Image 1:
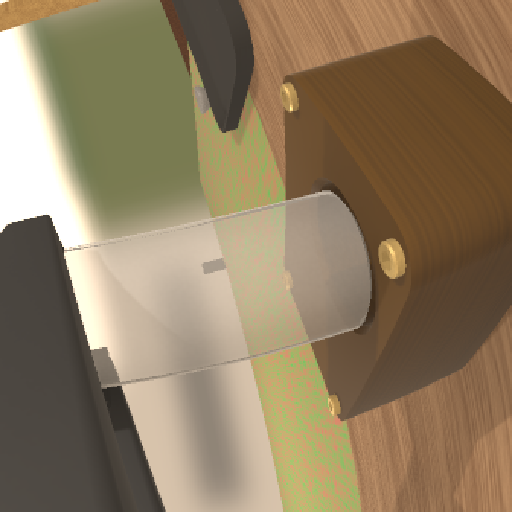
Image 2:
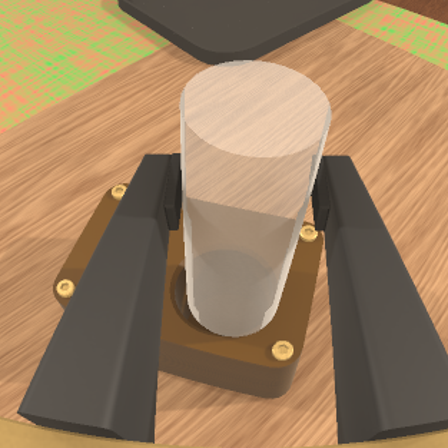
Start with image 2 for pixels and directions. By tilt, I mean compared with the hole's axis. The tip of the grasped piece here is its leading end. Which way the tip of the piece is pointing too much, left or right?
It points too much to the left.
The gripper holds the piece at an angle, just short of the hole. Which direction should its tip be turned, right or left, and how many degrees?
Right, 4 degrees
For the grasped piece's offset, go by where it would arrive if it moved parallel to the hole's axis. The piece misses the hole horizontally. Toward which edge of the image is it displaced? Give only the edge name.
right
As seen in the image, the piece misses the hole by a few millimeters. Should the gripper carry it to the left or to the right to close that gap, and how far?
To the left, 3 mm
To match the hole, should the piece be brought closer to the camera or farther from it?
Farther
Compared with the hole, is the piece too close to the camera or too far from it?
Too close
